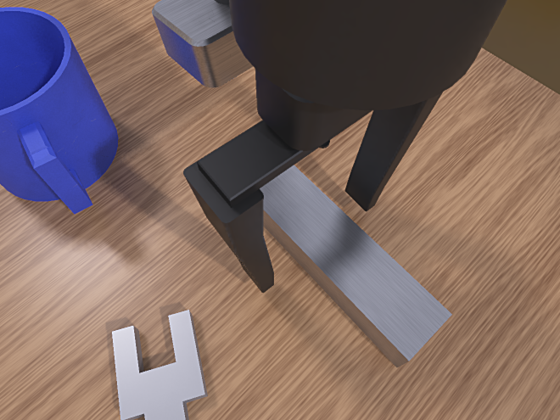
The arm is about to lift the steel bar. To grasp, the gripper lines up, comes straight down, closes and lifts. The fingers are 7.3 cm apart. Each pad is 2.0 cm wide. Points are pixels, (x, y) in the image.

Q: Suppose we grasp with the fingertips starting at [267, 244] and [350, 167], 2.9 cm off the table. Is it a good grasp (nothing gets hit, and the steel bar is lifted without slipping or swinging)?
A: No
